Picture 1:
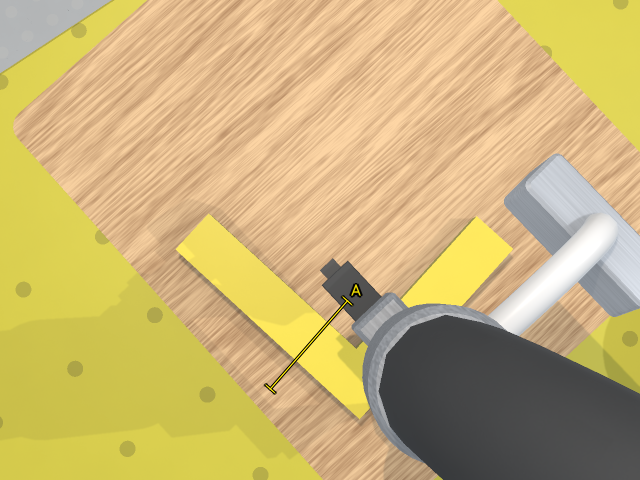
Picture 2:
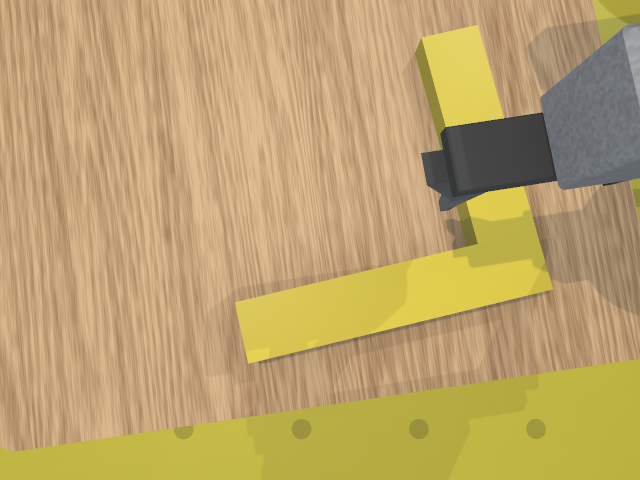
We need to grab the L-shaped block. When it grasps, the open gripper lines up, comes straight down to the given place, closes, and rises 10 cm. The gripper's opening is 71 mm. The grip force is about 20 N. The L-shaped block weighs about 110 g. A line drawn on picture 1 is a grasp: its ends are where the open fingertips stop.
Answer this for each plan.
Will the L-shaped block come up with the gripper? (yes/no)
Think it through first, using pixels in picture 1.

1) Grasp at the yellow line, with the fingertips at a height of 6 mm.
Open fingertips: (270, 388) and (347, 300)
Way in: clear.
The fingers overlap it by 9 mm from their tips.
Width at the pads: 29 mm
Once gripped, the pads press on it head-on.
Weight: about 110 g
Center of mass: (346, 308), 27 mm horizontally from the middle of where it's gripped
The pads can hold that.
Answer: yes
